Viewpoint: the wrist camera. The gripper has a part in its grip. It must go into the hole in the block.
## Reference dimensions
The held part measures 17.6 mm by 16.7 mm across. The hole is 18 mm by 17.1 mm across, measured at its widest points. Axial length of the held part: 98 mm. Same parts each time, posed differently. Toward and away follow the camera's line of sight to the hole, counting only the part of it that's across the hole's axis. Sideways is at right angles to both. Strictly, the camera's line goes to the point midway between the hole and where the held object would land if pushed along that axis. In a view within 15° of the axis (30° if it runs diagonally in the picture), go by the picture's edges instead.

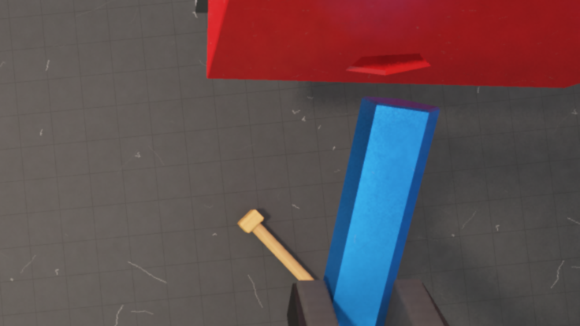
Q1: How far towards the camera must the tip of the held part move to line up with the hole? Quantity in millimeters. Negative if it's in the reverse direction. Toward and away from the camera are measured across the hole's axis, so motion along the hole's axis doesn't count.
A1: -7.0

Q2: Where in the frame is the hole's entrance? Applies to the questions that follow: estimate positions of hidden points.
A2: (388, 64)

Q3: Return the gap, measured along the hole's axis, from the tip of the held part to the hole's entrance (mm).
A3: 10.9 mm

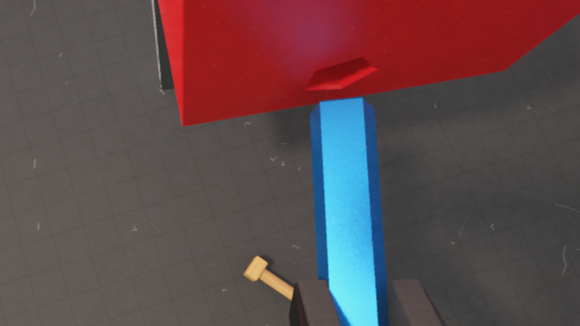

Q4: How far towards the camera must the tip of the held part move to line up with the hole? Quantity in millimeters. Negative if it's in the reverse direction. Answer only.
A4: 4.5

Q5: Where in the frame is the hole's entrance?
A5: (339, 75)

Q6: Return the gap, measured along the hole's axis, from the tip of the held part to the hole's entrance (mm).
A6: 7.2 mm

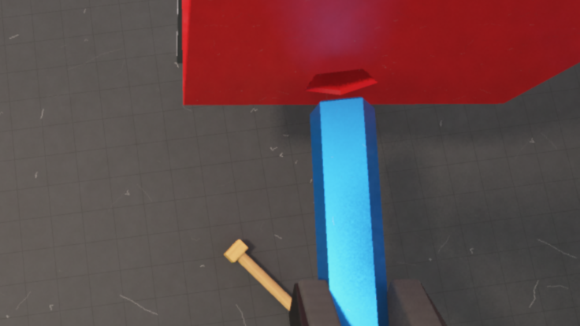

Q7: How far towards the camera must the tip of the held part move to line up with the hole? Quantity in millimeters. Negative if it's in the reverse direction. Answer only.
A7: 0.0

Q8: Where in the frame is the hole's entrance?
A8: (339, 82)

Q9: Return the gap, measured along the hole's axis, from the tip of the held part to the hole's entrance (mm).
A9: 7.0 mm

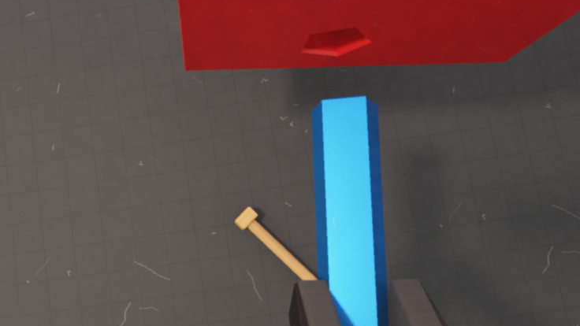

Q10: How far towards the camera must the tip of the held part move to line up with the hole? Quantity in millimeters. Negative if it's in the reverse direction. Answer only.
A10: -4.6

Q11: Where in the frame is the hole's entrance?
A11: (334, 43)

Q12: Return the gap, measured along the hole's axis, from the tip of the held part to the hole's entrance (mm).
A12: 19.5 mm

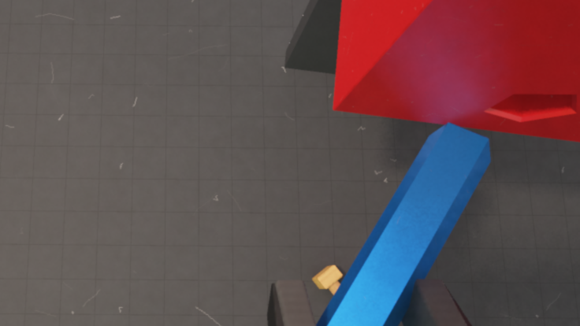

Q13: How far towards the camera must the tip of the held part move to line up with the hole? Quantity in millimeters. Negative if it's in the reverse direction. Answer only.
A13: 15.6

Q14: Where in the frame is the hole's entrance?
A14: (533, 107)

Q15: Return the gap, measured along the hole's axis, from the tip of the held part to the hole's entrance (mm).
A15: 3.5 mm

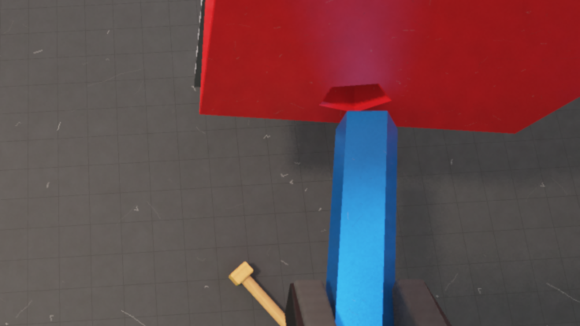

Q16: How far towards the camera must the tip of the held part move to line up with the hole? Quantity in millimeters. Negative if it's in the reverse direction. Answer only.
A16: 8.7

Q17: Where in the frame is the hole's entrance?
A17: (354, 98)

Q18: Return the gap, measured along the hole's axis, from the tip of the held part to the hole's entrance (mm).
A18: 4.3 mm
